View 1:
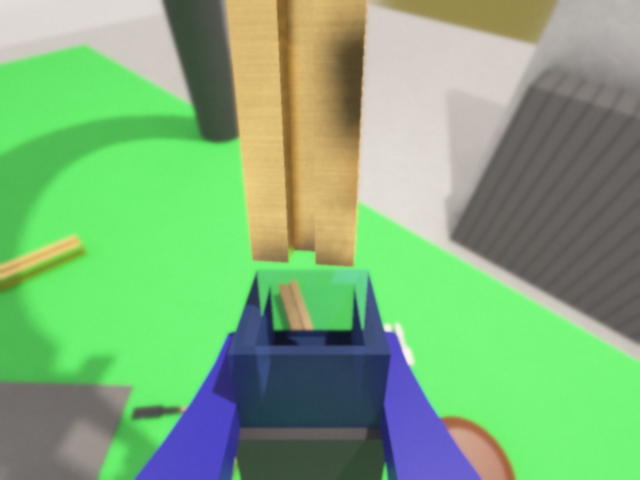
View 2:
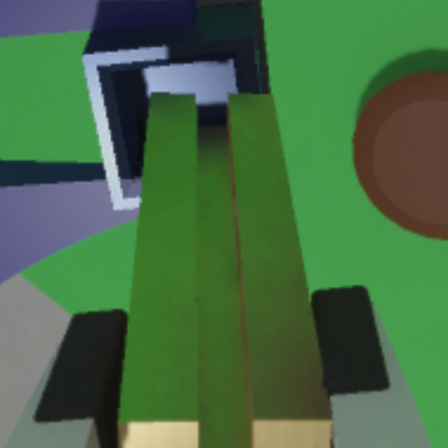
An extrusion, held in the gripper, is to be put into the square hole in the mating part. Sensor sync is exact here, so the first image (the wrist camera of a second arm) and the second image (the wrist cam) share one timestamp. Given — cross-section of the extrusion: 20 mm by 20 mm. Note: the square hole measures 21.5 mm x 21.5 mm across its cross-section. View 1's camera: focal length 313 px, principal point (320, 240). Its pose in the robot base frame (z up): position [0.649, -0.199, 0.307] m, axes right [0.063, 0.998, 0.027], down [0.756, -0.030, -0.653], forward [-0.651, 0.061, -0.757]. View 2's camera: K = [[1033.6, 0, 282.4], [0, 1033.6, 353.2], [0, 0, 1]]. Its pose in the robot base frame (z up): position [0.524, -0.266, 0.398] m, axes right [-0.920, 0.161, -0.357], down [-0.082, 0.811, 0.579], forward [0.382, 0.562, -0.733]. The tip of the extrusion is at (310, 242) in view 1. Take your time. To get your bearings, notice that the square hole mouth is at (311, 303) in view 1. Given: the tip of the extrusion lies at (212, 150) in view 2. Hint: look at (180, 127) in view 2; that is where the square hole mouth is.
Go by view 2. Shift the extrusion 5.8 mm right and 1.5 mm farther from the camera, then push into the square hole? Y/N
No. That move goes the wrong way. Swing the extrusion's back end 2° left, pivoting on its leading end. Twist it 8° counterclockwise, as seen from its back end. Shift the extrusion 5.8 mm left and 1.5 mm farther from the camera. Then slide it straight in.
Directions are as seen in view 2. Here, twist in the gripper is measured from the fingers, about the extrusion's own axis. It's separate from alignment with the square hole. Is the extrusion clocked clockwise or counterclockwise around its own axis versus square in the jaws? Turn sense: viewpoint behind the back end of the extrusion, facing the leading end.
Clockwise
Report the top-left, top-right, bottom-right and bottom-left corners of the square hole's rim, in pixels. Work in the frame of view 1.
(269, 277), (354, 277), (365, 338), (253, 338)
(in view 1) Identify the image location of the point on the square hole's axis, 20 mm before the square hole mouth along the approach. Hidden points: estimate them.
(309, 220)
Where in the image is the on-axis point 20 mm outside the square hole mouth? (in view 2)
(174, 174)
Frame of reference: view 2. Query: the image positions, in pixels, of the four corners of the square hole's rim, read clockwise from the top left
(109, 75), (232, 62), (246, 176), (131, 188)
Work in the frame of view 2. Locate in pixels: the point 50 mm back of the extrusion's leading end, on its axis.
(217, 304)
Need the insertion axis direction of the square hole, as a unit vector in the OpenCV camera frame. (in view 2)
[-0.03, -0.57, 0.82]
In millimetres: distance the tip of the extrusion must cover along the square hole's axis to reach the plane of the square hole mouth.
12.1 mm
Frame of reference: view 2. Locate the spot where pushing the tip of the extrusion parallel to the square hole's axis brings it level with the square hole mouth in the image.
(213, 123)
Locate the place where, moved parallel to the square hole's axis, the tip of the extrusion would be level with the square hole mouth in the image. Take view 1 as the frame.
(310, 287)
